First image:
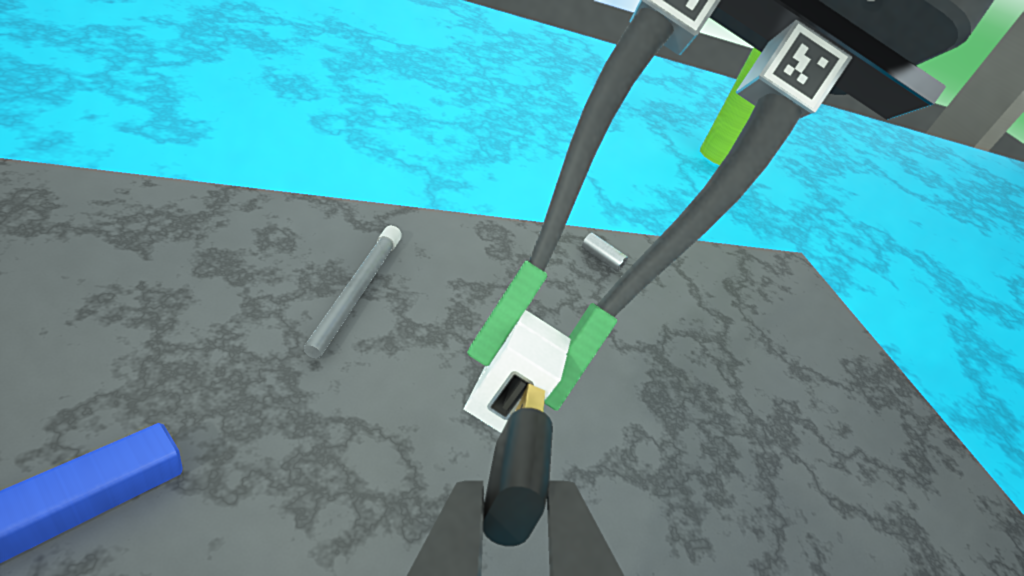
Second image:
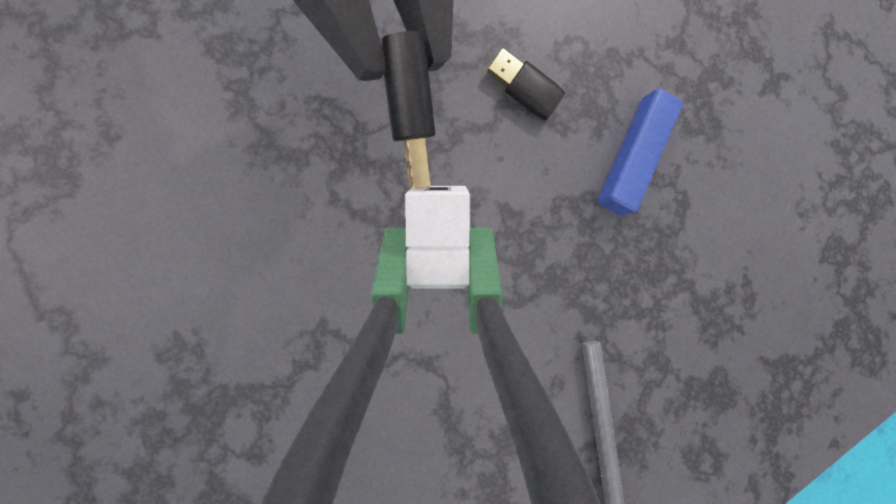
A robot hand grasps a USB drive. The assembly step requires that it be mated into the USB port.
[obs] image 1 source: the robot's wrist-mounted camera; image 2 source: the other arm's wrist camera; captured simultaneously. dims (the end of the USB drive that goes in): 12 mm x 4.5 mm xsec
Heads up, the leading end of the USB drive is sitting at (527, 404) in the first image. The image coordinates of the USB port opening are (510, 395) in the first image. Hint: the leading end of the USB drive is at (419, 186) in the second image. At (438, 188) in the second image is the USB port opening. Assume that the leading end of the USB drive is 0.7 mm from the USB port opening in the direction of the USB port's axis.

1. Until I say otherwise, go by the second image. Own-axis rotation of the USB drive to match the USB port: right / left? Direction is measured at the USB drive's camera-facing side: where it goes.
left
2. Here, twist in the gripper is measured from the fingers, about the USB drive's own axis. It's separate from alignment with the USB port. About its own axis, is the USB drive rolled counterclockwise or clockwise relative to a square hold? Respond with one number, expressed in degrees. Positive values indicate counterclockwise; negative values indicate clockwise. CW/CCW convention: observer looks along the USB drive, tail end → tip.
-22
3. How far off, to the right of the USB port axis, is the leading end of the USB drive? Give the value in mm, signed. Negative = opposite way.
-4.8
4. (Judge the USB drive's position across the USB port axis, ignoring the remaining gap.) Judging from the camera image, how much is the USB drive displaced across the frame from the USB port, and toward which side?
4.8 mm toward the left
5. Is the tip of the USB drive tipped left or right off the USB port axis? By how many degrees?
right, 7°
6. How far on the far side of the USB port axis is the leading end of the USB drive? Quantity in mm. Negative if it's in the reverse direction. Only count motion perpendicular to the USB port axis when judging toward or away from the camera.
-0.9
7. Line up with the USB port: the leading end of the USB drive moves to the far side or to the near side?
far side
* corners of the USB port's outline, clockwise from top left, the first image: (514, 373), (531, 384), (506, 417), (489, 407)
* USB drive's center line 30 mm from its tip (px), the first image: (515, 495)
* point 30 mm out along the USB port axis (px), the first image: (479, 476)
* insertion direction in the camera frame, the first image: [0.20, -0.36, 0.91]
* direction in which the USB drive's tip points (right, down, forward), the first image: [0.11, -0.42, 0.90]
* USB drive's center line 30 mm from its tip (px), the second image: (404, 63)
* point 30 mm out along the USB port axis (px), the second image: (437, 66)
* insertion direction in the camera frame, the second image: [0.00, 0.98, 0.20]
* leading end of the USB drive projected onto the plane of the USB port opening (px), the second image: (419, 189)
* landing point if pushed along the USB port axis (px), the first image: (528, 403)
